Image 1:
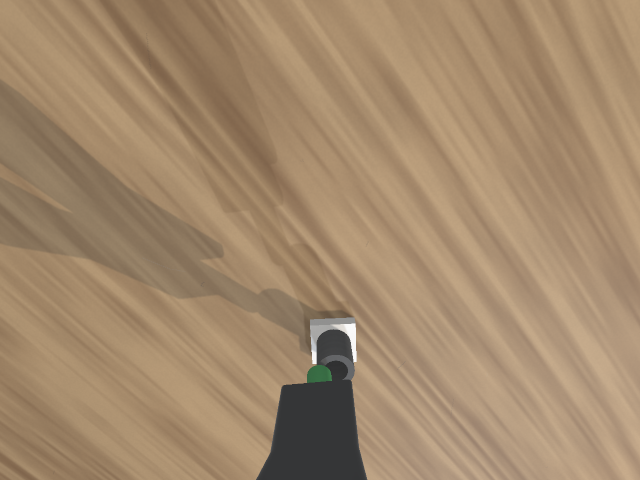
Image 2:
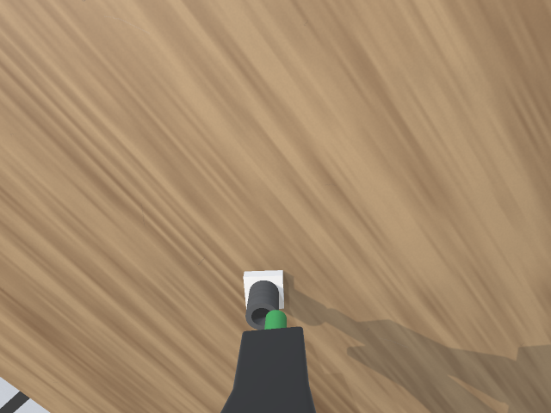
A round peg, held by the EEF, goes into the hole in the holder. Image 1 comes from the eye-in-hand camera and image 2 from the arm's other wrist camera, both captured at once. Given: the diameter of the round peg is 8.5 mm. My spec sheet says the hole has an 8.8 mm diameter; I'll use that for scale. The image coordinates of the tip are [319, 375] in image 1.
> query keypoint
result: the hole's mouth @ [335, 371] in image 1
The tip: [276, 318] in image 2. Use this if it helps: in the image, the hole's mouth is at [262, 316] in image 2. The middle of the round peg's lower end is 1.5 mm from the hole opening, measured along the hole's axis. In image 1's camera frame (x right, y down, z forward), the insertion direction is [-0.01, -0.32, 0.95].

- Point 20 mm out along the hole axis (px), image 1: [338, 414]
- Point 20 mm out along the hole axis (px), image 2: [258, 354]
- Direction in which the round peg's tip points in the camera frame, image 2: [0.05, -0.38, 0.93]
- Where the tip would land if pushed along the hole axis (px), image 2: [276, 315]
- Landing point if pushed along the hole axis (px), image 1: [319, 372]

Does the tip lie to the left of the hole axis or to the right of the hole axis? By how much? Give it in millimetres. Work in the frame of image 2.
5.8 mm right

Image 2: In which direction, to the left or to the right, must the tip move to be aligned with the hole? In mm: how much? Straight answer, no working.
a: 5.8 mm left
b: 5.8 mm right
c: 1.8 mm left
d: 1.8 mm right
a

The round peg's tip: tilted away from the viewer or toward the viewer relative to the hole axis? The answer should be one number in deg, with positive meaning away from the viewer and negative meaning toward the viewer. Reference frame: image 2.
-2

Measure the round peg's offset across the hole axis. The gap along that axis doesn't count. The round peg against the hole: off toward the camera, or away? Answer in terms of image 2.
toward the camera

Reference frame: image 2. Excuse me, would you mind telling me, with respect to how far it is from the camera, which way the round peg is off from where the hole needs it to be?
Too near the camera
